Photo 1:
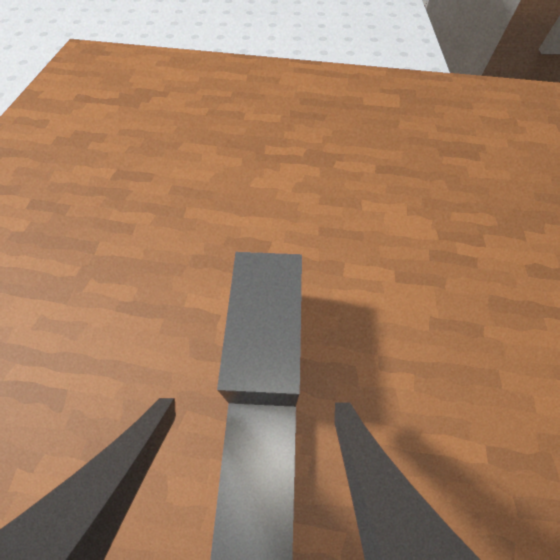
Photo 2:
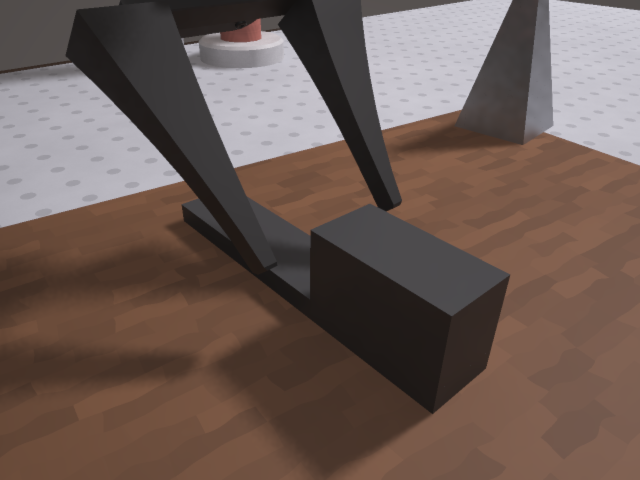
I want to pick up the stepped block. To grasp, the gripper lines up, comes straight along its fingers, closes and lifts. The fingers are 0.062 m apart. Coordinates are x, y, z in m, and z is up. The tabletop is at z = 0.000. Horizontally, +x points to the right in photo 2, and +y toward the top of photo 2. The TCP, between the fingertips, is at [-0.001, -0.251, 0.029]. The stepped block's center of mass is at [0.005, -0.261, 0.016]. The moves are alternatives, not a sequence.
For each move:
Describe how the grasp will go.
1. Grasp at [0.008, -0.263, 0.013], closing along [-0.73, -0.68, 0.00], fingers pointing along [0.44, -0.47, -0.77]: It's held firmly, and lifts cleanly.
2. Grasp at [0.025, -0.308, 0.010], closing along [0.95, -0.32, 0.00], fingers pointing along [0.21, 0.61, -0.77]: It slips out as the fingers close.
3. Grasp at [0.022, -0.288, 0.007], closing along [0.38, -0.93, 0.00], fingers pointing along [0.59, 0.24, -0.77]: A finger hits the stepped block on the way in.
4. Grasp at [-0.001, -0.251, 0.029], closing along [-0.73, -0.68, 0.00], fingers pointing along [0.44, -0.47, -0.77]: The fingers miss it, and close on air.
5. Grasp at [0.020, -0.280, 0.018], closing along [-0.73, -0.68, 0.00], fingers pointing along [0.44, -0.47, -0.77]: It's held firmly, and lifts cleanly.
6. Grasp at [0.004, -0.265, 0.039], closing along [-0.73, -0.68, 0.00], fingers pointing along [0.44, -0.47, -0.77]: It's held firmly, and lifts cleanly.
